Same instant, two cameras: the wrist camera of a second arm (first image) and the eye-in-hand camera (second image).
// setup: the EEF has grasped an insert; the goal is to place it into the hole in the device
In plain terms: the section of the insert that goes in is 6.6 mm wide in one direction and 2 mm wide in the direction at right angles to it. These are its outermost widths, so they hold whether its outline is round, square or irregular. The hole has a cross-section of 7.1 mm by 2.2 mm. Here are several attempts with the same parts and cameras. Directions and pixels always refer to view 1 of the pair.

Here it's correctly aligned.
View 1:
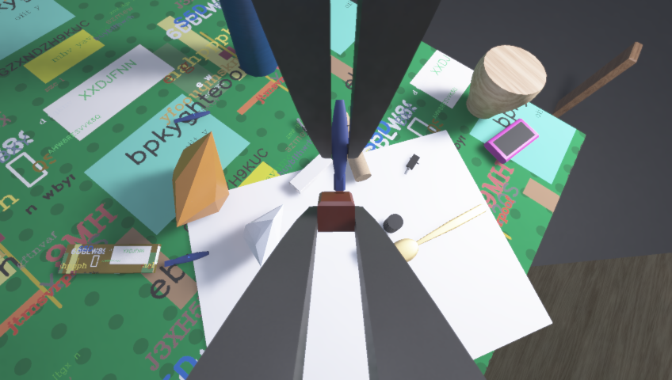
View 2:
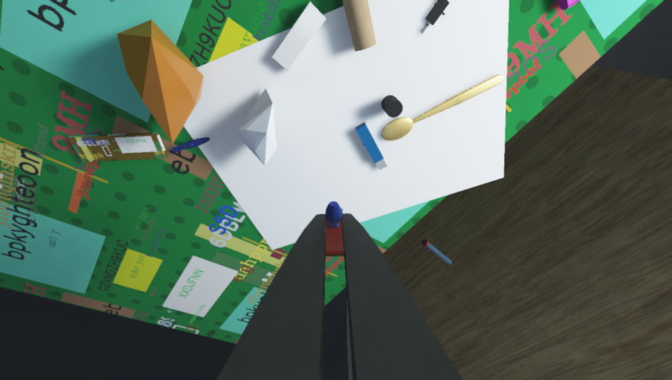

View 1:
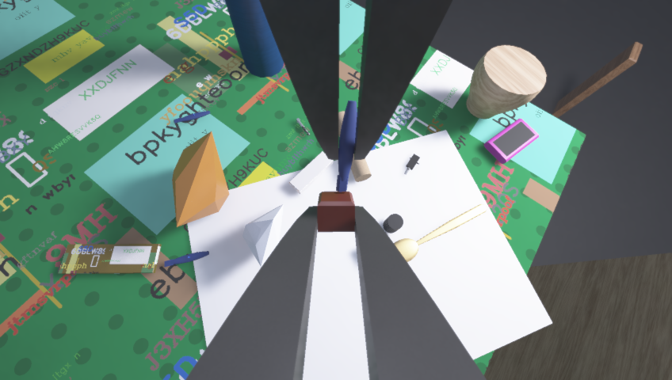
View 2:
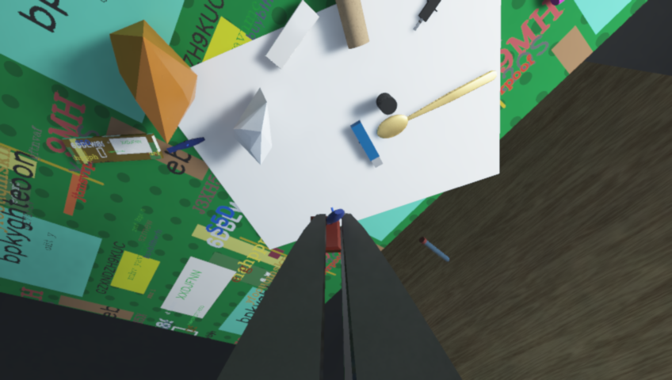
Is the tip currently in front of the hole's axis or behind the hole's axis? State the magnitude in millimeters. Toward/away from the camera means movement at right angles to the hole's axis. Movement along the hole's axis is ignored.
Behind, 0.2 mm
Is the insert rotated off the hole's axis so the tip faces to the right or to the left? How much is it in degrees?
Left, 6°
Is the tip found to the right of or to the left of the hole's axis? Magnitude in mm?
Right, 1.2 mm
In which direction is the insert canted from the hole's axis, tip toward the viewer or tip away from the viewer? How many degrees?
Away, 7°
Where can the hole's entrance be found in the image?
[339, 192]
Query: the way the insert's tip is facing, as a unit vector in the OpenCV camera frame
[-0.10, 0.92, 0.39]
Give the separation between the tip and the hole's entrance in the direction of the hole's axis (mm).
1.1 mm
